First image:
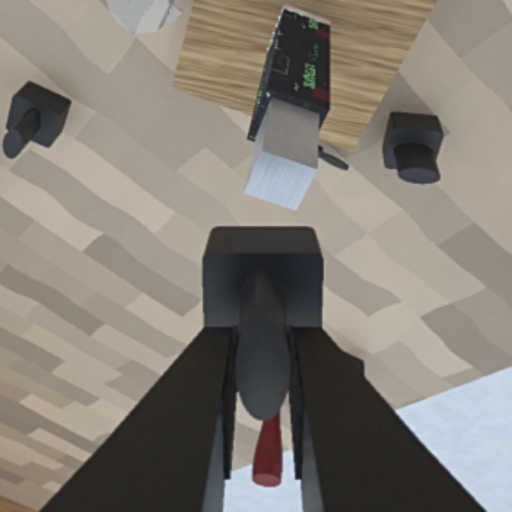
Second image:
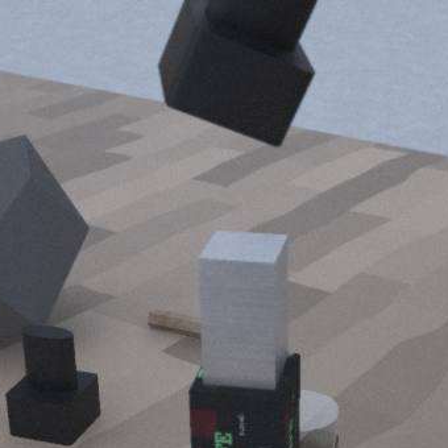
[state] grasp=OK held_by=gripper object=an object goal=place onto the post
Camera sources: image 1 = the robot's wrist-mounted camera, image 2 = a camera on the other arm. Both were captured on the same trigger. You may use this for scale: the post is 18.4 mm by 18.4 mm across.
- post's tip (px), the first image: (279, 181)
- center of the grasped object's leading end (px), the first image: (262, 275)
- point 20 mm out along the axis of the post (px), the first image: (274, 224)
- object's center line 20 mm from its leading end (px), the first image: (262, 312)
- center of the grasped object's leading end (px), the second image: (217, 105)
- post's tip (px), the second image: (244, 246)
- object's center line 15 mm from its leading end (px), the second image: (243, 46)
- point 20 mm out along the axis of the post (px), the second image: (243, 166)
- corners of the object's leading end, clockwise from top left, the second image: (156, 63), (264, 104), (281, 149), (164, 106)
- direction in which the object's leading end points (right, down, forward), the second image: [-0.41, 0.80, 0.43]
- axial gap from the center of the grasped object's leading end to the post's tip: 34.4 mm
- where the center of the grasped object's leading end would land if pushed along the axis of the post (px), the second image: (220, 244)
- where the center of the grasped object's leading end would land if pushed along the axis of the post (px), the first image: (274, 194)
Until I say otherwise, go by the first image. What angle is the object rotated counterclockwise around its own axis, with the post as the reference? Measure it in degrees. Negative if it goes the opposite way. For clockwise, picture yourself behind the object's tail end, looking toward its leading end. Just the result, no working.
20
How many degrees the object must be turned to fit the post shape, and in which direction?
20° clockwise
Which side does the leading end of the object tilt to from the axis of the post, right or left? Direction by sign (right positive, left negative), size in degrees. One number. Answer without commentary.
-3
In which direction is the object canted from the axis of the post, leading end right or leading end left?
left
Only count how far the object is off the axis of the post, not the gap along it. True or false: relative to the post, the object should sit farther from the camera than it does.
False
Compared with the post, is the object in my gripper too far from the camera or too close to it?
It's too far from the camera.
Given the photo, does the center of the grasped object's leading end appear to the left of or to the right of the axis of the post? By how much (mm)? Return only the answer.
1.2 mm left
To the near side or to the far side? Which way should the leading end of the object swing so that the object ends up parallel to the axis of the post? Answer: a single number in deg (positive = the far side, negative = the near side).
-24
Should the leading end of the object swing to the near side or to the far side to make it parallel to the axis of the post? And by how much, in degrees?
24° to the near side
